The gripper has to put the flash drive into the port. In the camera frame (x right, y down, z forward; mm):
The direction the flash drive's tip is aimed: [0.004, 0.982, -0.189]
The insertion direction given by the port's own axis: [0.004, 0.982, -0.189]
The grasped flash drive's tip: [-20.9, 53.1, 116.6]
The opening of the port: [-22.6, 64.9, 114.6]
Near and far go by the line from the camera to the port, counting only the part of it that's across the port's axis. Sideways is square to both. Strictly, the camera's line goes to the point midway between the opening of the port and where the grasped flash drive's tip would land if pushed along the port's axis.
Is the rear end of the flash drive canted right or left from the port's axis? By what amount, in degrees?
0.0 degrees

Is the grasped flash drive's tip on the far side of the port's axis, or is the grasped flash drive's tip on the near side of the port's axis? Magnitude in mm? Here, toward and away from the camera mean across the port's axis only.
near side, 0.5 mm

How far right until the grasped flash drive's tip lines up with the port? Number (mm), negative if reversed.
-1.7
